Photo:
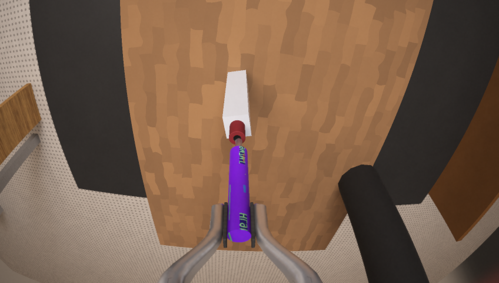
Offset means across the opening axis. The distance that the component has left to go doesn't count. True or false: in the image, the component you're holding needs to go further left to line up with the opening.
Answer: True
